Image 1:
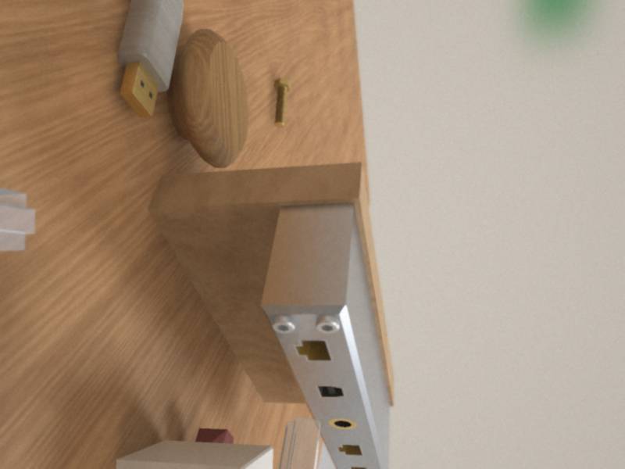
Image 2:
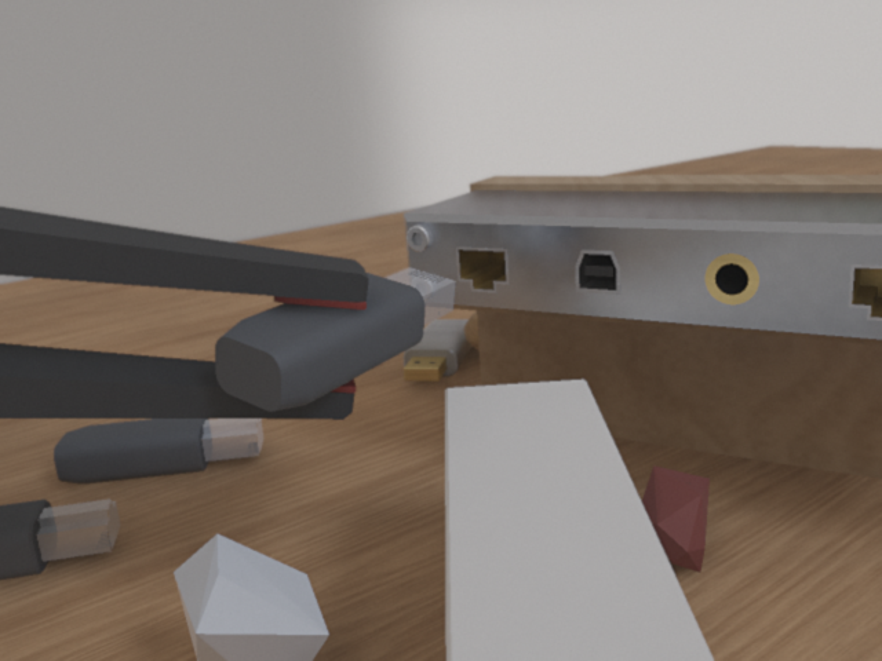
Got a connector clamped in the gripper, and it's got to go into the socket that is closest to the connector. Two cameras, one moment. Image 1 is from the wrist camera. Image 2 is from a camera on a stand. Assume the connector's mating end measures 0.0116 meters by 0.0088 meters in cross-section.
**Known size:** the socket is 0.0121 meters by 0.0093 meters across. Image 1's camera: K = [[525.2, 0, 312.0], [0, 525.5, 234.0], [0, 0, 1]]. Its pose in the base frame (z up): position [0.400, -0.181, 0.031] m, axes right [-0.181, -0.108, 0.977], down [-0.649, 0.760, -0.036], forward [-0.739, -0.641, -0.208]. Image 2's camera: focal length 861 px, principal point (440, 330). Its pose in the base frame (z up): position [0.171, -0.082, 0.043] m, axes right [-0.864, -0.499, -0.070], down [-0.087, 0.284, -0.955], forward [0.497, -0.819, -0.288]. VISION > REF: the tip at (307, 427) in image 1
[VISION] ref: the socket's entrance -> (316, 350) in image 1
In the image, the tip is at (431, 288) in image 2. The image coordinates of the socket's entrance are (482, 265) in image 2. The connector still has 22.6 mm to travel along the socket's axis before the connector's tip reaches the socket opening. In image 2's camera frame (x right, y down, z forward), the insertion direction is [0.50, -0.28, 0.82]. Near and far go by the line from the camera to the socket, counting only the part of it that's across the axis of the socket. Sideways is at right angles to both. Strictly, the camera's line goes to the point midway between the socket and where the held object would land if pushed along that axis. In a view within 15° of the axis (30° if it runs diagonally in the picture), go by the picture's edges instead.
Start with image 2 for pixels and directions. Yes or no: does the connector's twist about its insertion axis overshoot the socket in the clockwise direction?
Yes
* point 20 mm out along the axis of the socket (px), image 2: (438, 286)
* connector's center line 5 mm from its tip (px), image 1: (305, 445)
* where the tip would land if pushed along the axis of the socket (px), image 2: (481, 264)
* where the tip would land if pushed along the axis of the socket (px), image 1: (316, 350)
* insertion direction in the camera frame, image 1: [0.11, -0.76, 0.64]
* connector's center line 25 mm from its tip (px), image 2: (357, 322)

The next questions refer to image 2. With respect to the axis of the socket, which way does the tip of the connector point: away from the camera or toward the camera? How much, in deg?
3.5° toward

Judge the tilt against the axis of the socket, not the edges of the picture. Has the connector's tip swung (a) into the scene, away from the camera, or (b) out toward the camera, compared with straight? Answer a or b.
b
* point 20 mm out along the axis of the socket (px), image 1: (308, 417)

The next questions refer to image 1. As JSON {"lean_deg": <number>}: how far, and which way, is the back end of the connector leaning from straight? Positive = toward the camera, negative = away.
{"lean_deg": 3.0}

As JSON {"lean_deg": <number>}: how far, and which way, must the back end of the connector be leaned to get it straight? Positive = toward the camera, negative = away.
{"lean_deg": -3.0}
